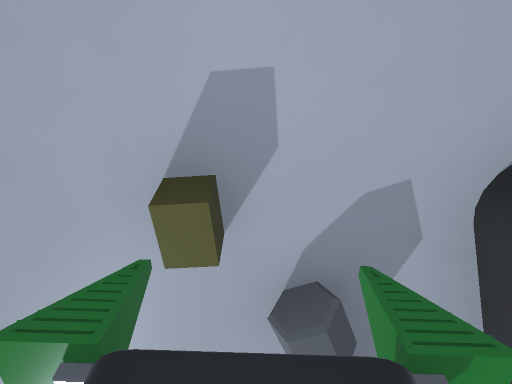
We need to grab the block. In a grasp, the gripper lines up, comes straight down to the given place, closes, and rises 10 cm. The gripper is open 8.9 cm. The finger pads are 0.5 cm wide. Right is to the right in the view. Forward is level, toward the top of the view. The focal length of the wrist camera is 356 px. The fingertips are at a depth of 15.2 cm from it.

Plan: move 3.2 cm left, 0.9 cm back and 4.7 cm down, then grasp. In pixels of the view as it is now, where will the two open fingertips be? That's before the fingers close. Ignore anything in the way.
(119, 219) and (279, 224)

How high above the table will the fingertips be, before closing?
1.0 cm

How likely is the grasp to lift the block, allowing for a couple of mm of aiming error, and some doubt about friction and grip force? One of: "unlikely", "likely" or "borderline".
likely

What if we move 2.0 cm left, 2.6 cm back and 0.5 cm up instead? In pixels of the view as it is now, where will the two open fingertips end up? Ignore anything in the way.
(113, 315) and (310, 322)

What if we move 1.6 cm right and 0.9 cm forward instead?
(186, 247) and (400, 254)

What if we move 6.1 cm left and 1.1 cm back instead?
(17, 282) and (217, 288)
